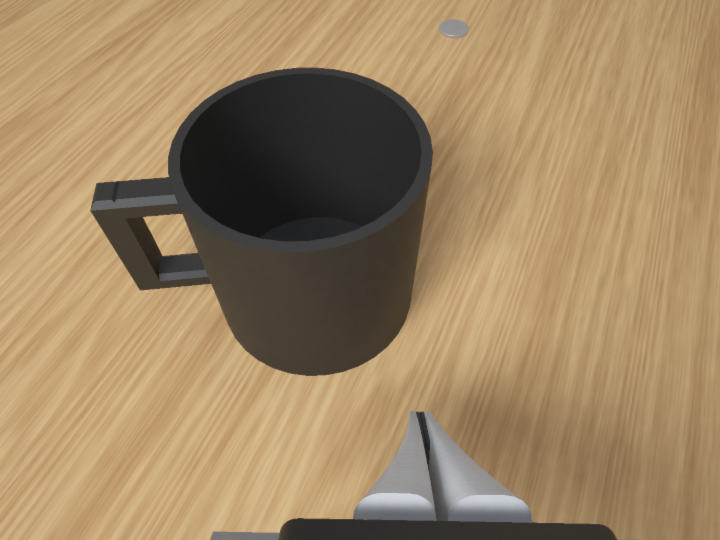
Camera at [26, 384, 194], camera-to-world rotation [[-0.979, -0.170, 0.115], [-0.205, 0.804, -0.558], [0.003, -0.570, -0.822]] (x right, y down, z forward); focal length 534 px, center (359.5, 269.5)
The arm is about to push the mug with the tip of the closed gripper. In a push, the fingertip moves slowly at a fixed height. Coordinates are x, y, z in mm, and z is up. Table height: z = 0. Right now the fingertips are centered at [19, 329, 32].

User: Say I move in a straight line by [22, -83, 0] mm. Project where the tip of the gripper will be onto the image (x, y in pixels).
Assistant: [392, 216]

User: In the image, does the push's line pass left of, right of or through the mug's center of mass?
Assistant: Right of it

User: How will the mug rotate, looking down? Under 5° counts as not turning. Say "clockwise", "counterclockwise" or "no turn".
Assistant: counterclockwise
